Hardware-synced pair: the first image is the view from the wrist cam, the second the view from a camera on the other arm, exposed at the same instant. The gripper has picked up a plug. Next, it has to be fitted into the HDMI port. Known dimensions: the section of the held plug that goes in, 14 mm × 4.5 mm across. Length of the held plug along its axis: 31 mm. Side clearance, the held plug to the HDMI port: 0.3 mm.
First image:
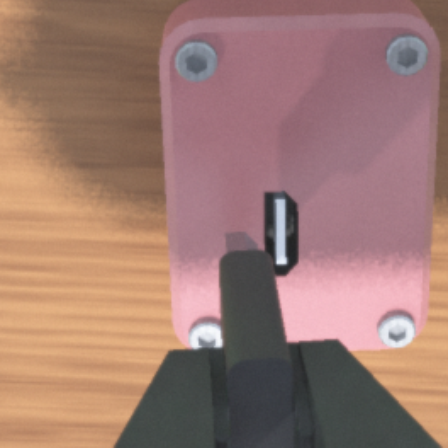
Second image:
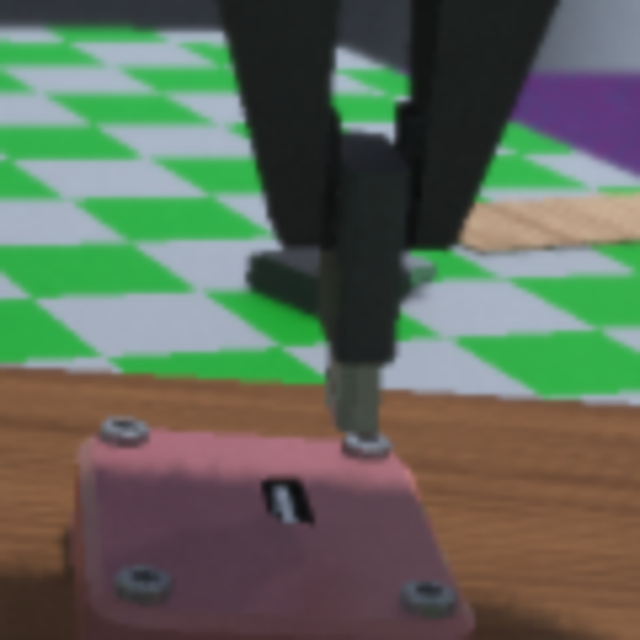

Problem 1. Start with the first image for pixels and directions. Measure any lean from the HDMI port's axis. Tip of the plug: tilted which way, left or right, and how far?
2.7° to the left
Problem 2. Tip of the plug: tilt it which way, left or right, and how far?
2.7° to the right
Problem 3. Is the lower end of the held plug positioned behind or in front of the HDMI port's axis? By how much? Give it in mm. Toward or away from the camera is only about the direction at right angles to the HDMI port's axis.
1 mm in front
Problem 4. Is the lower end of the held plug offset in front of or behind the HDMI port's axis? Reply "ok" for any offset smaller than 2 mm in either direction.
ok
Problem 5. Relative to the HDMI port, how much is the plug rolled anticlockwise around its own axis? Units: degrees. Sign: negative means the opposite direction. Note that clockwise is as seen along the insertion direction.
0.0
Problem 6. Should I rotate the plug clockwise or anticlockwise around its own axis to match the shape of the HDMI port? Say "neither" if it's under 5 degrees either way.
neither
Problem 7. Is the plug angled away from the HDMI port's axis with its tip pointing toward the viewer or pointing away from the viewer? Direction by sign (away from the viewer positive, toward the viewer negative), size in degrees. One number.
-0.3
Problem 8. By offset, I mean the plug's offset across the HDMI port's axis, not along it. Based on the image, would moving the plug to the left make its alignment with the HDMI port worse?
Yes
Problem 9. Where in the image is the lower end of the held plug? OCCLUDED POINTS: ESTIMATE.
[241, 274]
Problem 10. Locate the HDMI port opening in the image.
[281, 234]
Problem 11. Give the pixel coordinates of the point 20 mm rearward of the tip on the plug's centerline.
[253, 368]
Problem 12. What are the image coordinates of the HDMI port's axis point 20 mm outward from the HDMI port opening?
[290, 314]
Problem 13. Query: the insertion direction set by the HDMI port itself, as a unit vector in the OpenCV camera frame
[-0.04, -0.31, 0.95]
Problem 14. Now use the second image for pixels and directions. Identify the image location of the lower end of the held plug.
[349, 416]
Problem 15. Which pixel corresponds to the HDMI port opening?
[286, 499]
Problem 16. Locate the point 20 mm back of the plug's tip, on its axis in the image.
[360, 246]
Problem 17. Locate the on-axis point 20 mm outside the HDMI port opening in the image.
[304, 333]
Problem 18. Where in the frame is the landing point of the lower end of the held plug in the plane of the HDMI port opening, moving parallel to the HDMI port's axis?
[339, 502]
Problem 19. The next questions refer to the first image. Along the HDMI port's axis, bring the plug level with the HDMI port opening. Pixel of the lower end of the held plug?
[240, 234]
